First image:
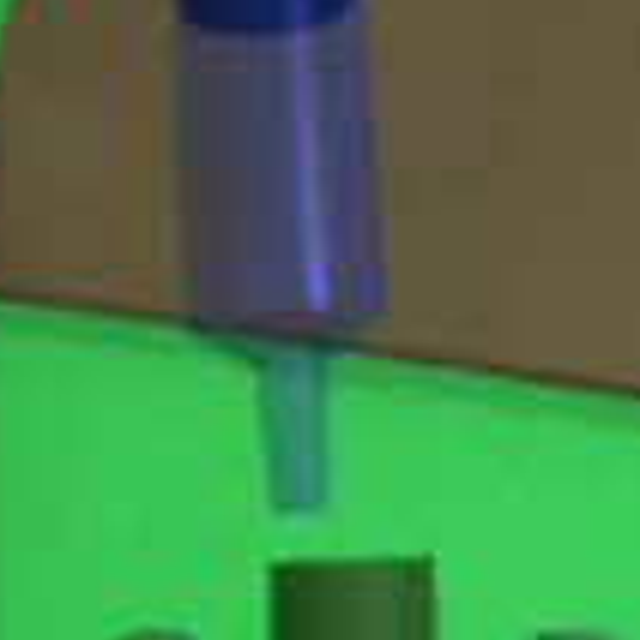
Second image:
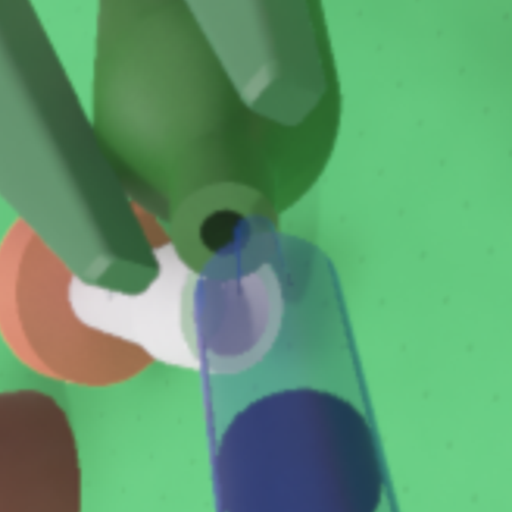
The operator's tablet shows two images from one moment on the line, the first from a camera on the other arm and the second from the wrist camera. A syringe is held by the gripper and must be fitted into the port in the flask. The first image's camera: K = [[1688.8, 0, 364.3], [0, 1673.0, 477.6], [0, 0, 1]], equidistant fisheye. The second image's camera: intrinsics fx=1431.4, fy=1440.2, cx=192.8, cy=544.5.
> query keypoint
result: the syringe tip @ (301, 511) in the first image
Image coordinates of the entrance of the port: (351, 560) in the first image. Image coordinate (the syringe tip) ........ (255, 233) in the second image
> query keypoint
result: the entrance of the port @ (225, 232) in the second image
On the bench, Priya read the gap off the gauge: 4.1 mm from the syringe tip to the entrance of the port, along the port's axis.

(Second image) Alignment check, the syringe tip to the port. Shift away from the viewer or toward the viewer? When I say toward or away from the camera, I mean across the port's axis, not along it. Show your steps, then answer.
The second image: tip at (255, 233), port at (225, 232)
The first image: tip at (301, 511), port at (351, 560)
Let g be the gap along the axis, d the offset away from the second image's camera, and s the offset to the right in the second image
s ≈ 3.5 mm
In the second image it looks 0.3 mm out along the axis: 0.5 g + 0.87 d - 0.02 s = 0.3
In the first image it looks 4.1 mm out along the axis: 1.0 g - 0.02 d - 0.02 s = 4.1
Solving: g = 4.1 mm, d = -1.9 mm
So: Away
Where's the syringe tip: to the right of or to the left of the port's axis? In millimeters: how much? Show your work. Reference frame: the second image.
Tip at (255, 233), port at (225, 232)
Gap along the axis ≈ 4.1 mm
Pushed straight in, it lands at (253, 215)
Its miss has a component of 29.4 px to the right
Scale that way ≈ 8.39 px/mm
Offset = 29.4 / 8.39 = 3.5 mm
So: 3.5 mm right
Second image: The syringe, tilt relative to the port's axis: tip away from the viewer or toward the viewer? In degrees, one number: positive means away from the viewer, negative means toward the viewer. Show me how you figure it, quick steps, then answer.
Tip at (255, 233)
30 mm back along its center line: (281, 378)
If it were straight, that would be at (270, 385)
The difference has a component of 6.1 px toward the viewer
At about 8.11 px/mm, that's 6.1 / 8.11 = 0.8 mm
Its tail end leans asin(0.8 / 30) = 2° that way, so its tip points away from the viewer
So: +2
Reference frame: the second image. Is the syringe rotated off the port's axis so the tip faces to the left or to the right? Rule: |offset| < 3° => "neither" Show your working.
Tip at (255, 233)
30 mm back along its center line: (281, 378)
If it were straight, that would be at (270, 385)
The difference has a component of 11.4 px to the right
At about 9.92 px/mm, that's 11.4 / 9.92 = 1.1 mm
Its tail end leans asin(1.1 / 30) = 2° that way, so its tip points to the left
So: neither
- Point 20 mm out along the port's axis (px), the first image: (343, 310)
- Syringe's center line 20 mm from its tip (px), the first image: (283, 266)
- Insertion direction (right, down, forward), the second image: [-0.02, -0.67, 0.74]
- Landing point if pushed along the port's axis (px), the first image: (302, 562)
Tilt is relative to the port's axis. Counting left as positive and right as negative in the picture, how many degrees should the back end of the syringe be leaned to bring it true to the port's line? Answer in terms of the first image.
-3°
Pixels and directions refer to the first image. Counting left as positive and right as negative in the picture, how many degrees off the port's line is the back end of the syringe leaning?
3°
